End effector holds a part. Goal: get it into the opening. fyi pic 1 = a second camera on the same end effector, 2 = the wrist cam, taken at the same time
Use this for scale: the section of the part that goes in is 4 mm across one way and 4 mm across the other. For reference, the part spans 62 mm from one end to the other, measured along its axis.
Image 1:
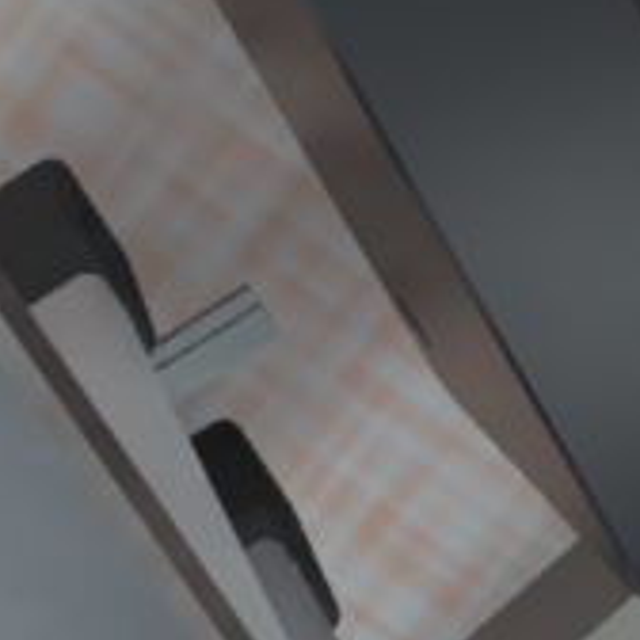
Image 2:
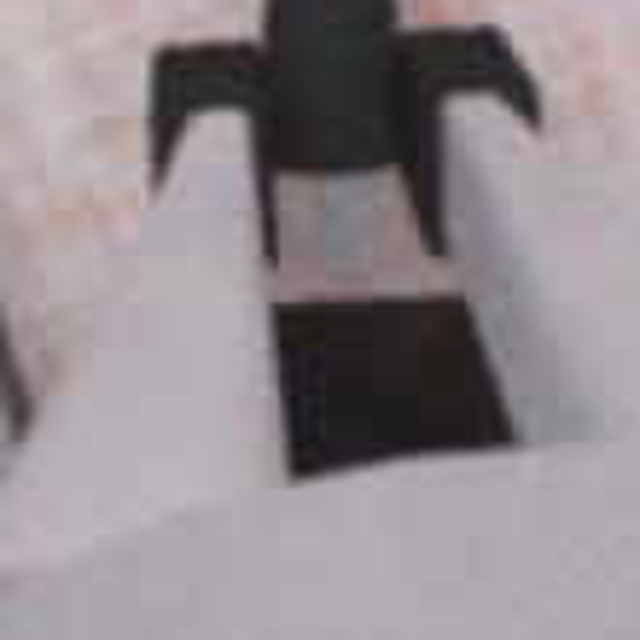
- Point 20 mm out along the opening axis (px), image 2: (257, 144)
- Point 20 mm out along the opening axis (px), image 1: (170, 475)
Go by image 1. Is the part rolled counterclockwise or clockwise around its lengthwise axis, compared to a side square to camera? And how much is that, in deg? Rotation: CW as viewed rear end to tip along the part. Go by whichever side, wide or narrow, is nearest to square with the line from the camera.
Unclear from this view: somewhere between 29° clockwise and 1° counterclockwise. I'd look again from closer, or from another side.
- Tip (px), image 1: (264, 308)
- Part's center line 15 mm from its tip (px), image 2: (334, 111)
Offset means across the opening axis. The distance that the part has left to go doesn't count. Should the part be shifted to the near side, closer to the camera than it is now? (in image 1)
No
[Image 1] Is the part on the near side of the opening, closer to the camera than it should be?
Yes
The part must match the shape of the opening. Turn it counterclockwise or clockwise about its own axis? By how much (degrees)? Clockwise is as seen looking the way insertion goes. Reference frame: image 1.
Can't tell exactly from this view: somewhere between 17° clockwise and 13° counterclockwise. A closer look or another angle would help.
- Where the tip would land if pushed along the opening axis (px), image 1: (370, 242)
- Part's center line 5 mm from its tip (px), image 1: (202, 348)
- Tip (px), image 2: (341, 265)
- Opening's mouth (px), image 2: (263, 339)
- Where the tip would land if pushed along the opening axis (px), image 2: (342, 346)
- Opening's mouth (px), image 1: (414, 323)
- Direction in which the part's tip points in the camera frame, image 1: [0.84, -0.53, -0.08]
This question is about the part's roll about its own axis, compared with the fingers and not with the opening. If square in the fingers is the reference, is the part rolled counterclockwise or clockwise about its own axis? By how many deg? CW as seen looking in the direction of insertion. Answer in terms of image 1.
Hard to tell from this view: somewhere between 27° clockwise and 4° counterclockwise. A closer look or another angle would help.
